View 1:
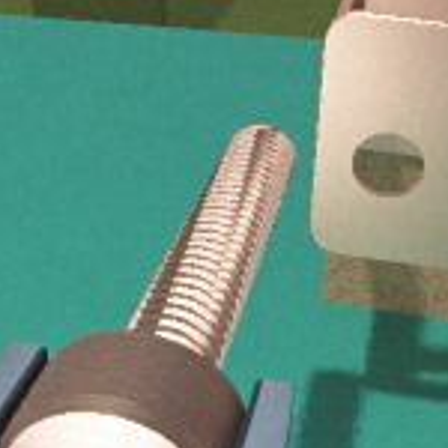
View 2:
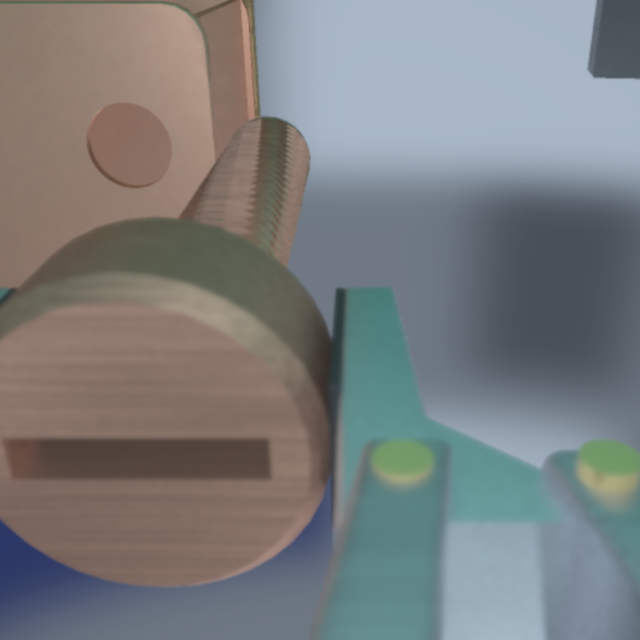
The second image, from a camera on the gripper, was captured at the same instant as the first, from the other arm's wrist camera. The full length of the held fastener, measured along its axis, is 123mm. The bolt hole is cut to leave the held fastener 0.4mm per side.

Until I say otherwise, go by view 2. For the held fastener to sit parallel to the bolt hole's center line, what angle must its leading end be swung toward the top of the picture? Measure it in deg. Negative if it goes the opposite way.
0
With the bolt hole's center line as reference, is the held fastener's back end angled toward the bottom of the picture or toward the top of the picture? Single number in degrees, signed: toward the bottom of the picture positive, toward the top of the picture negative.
0
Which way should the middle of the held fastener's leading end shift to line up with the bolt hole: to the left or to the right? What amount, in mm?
left, 35.1 mm
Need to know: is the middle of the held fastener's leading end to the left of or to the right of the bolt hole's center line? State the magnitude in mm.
right, 35.1 mm
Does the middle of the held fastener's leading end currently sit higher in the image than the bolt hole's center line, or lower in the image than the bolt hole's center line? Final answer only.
lower
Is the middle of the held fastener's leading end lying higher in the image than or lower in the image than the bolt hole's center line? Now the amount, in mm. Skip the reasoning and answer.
lower, 1.3 mm
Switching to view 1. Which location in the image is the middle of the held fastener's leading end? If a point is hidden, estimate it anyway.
x=262, y=154
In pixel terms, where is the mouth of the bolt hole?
x=387, y=165
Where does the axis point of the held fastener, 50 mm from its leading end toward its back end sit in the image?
x=219, y=249
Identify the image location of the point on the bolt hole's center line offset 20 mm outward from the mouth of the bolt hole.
x=382, y=199
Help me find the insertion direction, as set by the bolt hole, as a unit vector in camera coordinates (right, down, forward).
[0.11, -0.44, 0.89]
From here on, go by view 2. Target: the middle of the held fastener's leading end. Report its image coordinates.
x=270, y=157
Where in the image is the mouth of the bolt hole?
x=129, y=146
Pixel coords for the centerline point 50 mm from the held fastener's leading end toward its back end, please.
x=241, y=223
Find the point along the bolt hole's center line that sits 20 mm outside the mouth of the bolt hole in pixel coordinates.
x=105, y=167
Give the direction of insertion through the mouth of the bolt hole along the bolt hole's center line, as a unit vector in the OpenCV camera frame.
[0.00, -0.48, 0.88]
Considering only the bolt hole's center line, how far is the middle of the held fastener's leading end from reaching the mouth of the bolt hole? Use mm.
5.7 mm
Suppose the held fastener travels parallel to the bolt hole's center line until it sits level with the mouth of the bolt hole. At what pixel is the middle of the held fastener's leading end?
x=272, y=151
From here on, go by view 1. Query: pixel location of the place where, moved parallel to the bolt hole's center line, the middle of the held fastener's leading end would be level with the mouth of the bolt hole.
x=266, y=145
